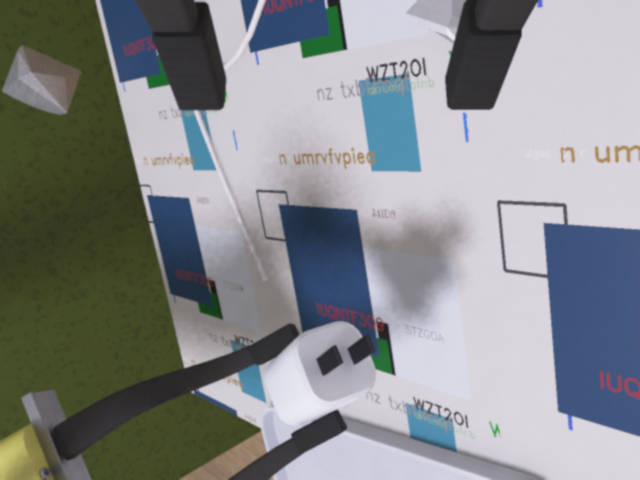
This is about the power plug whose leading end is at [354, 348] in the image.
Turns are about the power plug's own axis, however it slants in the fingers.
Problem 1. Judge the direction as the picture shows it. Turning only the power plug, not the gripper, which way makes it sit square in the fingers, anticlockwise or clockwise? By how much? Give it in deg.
anticlockwise, 7°
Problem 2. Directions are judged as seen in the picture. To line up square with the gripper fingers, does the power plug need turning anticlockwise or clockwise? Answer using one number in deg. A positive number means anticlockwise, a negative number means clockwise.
7
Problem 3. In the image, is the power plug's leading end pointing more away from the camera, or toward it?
toward
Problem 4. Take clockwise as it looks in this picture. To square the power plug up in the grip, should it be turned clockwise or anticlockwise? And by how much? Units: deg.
anticlockwise, 7°
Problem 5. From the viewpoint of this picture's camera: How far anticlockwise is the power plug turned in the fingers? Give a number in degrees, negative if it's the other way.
-7
